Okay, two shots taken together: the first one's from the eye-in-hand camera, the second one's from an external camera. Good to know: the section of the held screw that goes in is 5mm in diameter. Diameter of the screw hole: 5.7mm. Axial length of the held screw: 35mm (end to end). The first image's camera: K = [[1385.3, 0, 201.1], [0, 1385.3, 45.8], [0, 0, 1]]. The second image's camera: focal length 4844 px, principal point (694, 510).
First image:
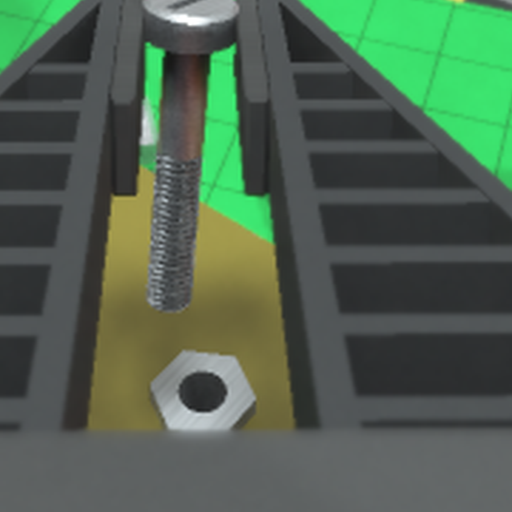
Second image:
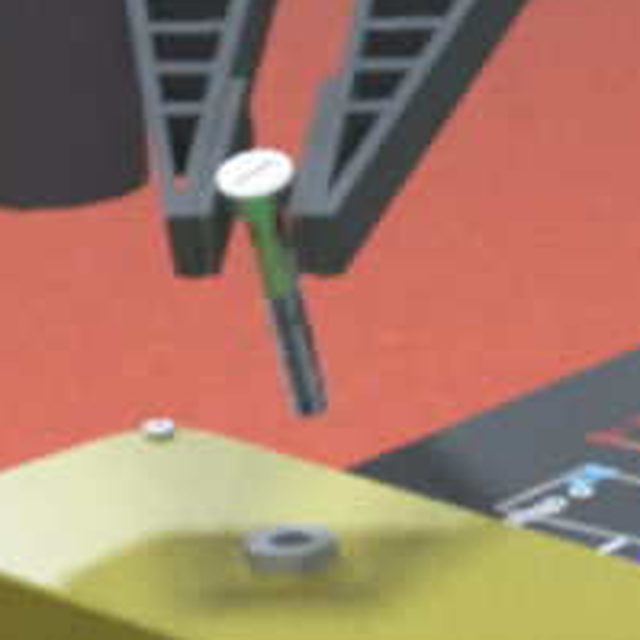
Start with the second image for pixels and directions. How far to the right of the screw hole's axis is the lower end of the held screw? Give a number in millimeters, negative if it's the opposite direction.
3.8
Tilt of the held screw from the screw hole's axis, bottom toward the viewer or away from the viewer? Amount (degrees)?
away, 17°
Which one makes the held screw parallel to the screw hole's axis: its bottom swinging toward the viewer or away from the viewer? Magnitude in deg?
toward, 17°
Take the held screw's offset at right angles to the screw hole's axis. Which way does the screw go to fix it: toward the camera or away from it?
Away from the camera, 0.7 mm.
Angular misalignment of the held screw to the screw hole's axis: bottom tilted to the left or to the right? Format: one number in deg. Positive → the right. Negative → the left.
8
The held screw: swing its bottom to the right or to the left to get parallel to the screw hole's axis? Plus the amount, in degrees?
left, 8°
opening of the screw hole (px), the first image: (202, 391)
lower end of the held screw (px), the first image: (168, 300)
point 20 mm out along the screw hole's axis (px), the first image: (204, 283)
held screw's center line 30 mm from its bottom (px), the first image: (187, 48)
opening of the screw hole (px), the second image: (290, 539)
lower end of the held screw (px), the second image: (310, 408)
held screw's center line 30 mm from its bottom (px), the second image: (262, 208)
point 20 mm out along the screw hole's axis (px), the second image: (278, 387)
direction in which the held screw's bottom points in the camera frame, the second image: [0.15, 0.79, 0.60]
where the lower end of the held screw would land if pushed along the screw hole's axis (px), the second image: (320, 538)
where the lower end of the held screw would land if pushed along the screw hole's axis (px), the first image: (170, 392)
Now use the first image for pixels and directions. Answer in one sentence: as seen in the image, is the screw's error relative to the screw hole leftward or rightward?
Its error is leftward.
